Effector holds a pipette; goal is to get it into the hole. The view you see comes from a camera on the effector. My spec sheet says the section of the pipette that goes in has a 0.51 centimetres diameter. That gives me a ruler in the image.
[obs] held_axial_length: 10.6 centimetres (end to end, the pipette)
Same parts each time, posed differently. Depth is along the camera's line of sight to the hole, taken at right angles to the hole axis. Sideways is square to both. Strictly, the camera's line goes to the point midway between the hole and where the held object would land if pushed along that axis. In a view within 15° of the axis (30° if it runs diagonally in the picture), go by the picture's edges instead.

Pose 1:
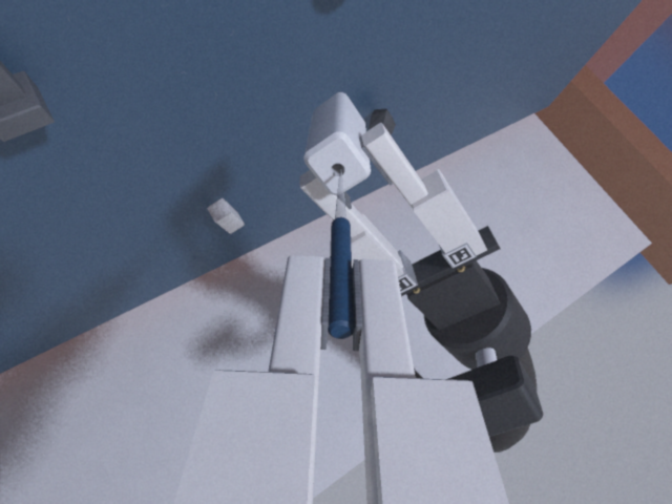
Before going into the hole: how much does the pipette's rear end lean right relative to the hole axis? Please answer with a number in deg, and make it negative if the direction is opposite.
1

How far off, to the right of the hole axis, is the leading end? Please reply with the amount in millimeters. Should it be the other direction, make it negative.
1.4
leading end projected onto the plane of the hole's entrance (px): (340, 170)
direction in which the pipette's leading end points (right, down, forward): [0.01, -0.59, 0.80]

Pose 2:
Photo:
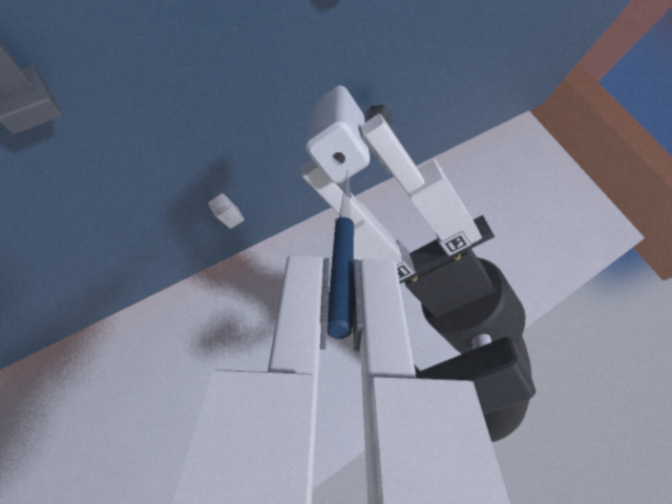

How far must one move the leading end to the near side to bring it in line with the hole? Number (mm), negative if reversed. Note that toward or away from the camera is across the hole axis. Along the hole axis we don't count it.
0.8

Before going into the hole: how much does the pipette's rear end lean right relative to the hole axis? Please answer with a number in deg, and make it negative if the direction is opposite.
-2

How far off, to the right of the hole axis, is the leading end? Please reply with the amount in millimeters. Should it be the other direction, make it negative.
4.4
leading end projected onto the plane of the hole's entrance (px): (347, 160)
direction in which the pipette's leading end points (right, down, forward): [0.05, -0.60, 0.80]

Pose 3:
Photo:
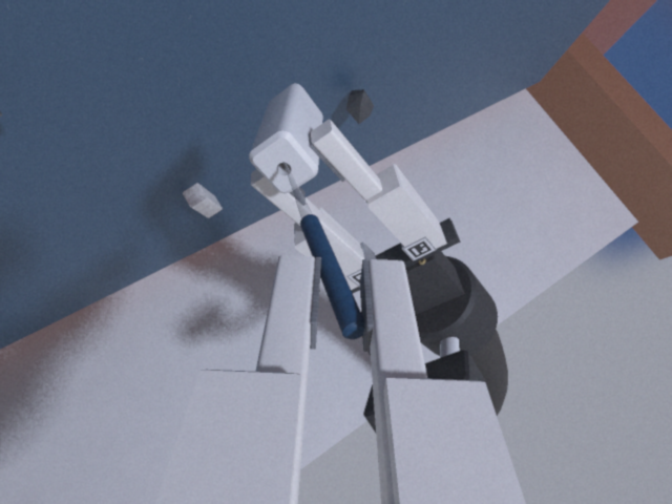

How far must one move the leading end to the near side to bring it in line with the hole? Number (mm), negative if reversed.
-3.9

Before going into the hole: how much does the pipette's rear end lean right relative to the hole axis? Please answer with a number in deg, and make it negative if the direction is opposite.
17
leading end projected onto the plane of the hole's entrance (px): (284, 161)
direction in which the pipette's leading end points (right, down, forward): [-0.29, -0.62, 0.73]

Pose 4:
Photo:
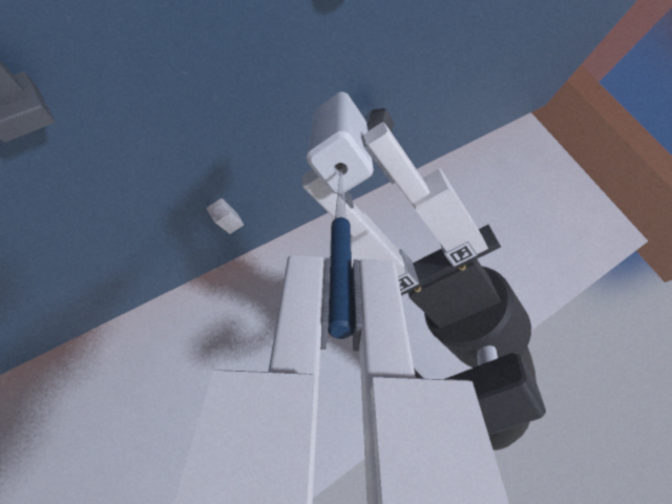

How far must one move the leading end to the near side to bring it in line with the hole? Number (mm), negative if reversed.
0.0

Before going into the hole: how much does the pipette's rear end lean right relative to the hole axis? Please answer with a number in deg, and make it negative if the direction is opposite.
0

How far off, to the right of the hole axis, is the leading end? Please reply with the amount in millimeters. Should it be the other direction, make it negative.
0.0
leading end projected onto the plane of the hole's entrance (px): (340, 169)
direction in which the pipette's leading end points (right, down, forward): [0.01, -0.59, 0.80]

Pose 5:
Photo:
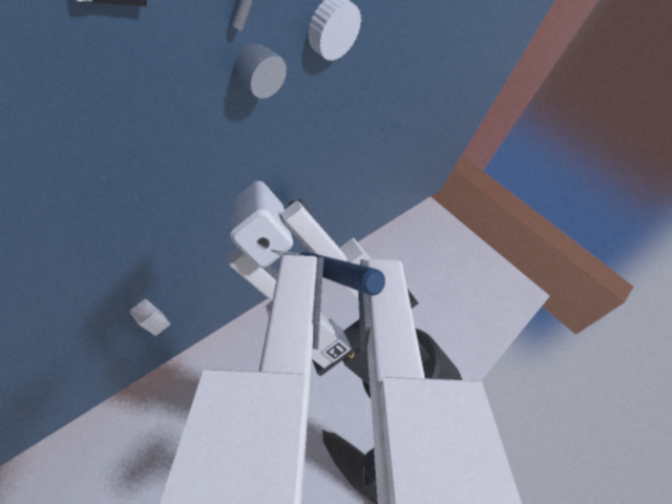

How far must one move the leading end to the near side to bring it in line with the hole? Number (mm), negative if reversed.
-0.9

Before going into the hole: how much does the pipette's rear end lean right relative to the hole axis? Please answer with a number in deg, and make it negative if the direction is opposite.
14

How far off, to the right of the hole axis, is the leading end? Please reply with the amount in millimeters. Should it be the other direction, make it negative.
4.0
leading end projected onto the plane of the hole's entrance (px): (270, 241)
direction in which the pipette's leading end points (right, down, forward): [-0.41, -0.09, 0.91]

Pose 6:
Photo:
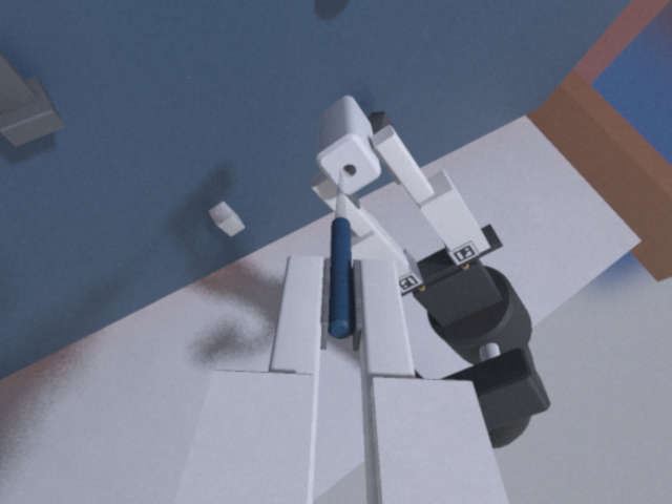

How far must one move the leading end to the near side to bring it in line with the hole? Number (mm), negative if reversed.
-3.3

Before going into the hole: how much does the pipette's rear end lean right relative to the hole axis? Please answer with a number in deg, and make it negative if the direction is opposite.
-1

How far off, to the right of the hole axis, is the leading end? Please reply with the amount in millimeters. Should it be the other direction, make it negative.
-4.3
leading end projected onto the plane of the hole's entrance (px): (340, 165)
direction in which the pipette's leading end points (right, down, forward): [0.01, -0.59, 0.80]

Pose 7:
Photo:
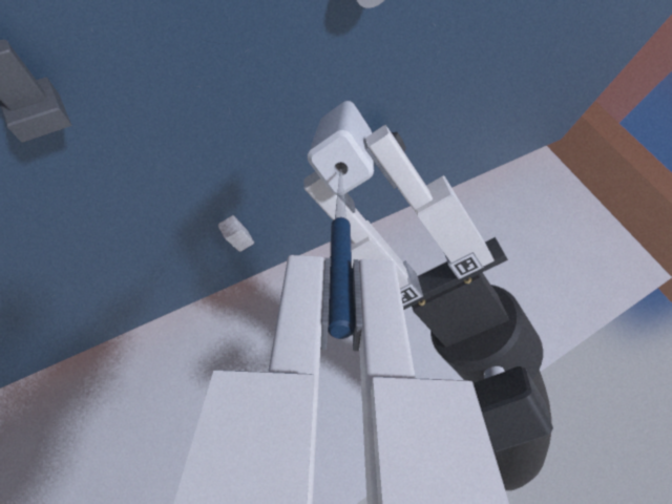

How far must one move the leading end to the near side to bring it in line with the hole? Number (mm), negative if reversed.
0.1

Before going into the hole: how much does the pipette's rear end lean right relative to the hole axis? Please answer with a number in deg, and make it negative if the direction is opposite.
3
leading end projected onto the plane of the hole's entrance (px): (340, 169)
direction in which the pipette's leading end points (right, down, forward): [0.01, -0.59, 0.80]

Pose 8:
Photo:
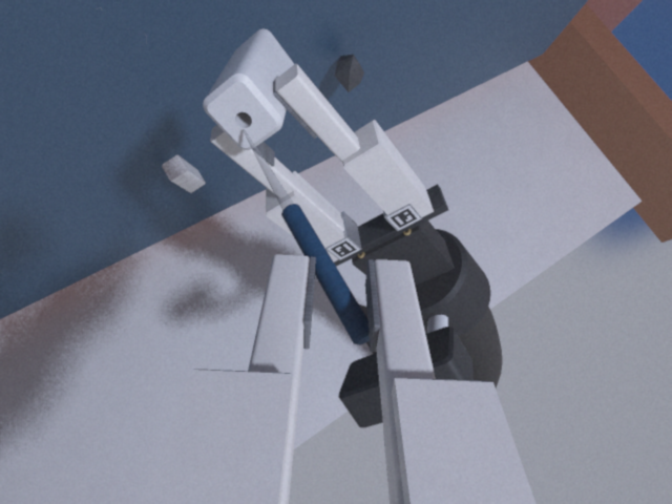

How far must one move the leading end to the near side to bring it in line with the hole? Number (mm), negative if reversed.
3.5

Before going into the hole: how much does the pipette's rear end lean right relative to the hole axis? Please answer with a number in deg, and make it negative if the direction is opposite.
32

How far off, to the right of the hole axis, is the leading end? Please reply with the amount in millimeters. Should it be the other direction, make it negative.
1.5
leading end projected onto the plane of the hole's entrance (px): (244, 128)
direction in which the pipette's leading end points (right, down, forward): [-0.46, -0.75, 0.48]
